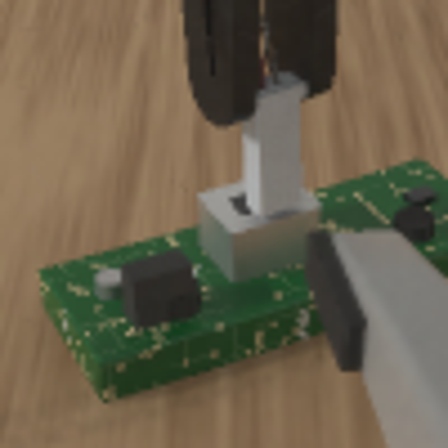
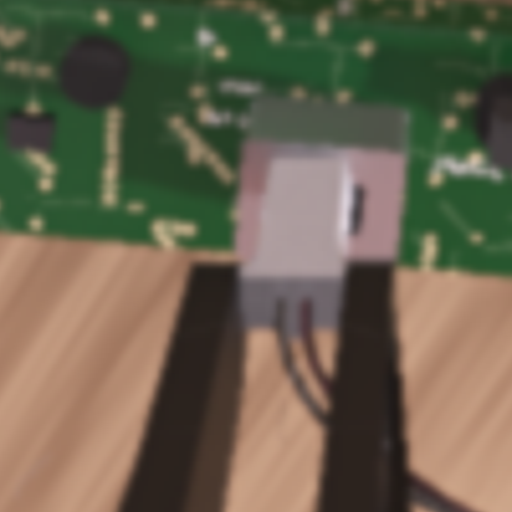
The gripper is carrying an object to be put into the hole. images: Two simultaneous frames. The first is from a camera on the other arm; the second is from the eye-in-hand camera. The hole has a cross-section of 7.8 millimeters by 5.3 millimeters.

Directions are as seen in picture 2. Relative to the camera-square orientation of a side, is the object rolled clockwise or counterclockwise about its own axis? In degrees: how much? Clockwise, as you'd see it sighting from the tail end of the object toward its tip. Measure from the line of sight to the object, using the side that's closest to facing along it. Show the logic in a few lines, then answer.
Across its tip, its midline runs from [271, 180] to [349, 180]
Square to the camera, that would run from [271, 175] to [349, 185]
So it's rolled about 8° counterclockwise
=> Counterclockwise, 8°
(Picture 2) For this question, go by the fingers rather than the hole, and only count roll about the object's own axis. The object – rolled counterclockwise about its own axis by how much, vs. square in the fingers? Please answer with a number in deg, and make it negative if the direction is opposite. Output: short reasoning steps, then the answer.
Across its tip, its midline runs from [271, 180] to [349, 180]
Square in the fingers, that would run from [271, 180] to [349, 180]
So it's rolled about 0°
=> 0
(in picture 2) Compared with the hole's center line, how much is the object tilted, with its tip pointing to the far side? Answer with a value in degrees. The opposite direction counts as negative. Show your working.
Tip at [310, 180]
10 mm back along its center line: [302, 241]
If it were straight, that would be at [302, 239]
The difference has a component of 2.0 px to the far side
At about 10.47 px/mm, that's 2.0 / 10.47 = 0.2 mm
Its tail end leans asin(0.2 / 10) = 1° that way, so its tip points to the near side
=> -1
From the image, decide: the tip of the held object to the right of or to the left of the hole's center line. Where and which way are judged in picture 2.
Left
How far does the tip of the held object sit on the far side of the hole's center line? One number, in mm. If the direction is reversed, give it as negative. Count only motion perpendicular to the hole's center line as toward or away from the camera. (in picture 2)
-2.7
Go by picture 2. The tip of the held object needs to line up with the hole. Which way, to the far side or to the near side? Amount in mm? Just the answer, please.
Far side, 2.7 mm
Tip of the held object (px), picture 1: [274, 205]
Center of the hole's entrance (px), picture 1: [258, 200]
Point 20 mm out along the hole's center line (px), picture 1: [254, 76]
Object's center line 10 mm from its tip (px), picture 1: [272, 143]
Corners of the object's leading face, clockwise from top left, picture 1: [244, 206], [285, 191], [303, 203], [262, 219]
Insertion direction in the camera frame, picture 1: [0.08, 0.94, 0.34]
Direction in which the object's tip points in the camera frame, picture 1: [0.09, 0.94, 0.32]
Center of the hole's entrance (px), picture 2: [320, 206]
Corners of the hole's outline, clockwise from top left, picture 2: [278, 176], [365, 184], [360, 236], [274, 229]
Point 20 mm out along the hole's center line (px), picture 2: [303, 334]
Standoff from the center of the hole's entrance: 0.4 mm
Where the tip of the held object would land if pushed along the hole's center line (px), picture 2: [310, 178]
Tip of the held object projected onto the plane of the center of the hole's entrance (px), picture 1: [274, 207]
